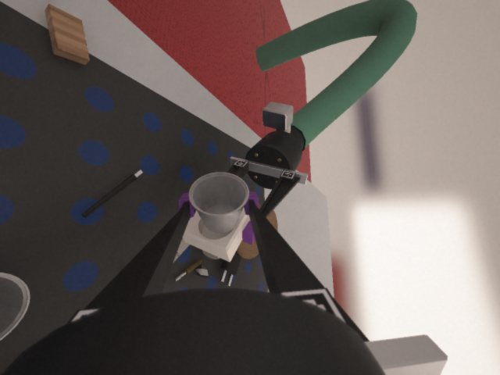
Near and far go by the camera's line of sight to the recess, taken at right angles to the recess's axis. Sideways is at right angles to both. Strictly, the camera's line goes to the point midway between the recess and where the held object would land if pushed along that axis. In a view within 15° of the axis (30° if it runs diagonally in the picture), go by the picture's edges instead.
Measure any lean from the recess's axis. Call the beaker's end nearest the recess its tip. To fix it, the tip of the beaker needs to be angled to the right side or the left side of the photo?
It needs to be angled to the right side.
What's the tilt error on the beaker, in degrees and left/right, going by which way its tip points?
8° left
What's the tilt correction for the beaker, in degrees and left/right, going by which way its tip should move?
8° right
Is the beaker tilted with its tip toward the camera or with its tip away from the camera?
It's tilted 3° with its tip away from the camera.
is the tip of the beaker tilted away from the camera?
yes
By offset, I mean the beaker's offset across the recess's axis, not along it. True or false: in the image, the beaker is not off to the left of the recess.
True
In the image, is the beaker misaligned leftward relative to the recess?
No
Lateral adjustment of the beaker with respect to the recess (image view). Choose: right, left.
Left
